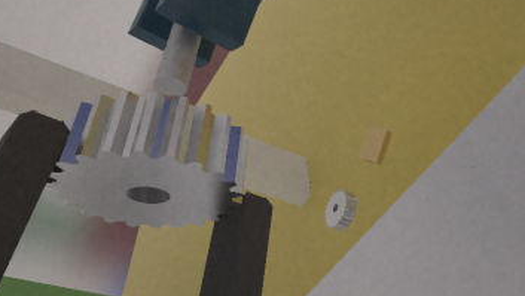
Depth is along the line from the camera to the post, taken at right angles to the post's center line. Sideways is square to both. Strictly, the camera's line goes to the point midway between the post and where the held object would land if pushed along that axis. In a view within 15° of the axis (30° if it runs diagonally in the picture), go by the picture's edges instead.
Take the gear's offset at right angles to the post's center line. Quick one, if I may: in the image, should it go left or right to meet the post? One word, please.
left
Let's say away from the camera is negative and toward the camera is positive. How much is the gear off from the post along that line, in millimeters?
+1.4 mm
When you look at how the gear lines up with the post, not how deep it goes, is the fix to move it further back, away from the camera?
Yes
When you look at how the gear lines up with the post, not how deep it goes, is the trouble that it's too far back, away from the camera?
No
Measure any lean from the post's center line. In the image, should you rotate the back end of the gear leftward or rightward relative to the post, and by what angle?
Leftward, 2.3°
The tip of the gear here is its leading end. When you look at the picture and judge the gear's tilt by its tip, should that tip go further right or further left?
The tip should go further right.
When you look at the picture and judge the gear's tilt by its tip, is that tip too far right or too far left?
The tip is too far left.
